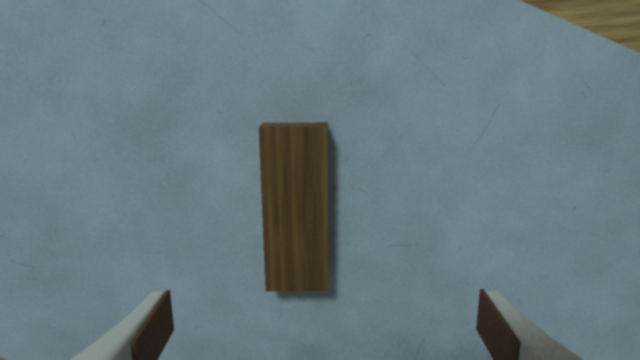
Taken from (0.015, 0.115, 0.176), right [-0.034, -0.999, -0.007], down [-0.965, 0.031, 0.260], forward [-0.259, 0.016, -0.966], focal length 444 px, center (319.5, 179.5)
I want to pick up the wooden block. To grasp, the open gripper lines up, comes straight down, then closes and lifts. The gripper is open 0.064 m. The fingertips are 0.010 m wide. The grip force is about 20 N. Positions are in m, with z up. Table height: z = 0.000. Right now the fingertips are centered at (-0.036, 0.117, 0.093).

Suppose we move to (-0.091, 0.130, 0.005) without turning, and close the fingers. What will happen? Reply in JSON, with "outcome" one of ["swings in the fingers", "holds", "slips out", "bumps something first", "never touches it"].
{"outcome": "never touches it"}
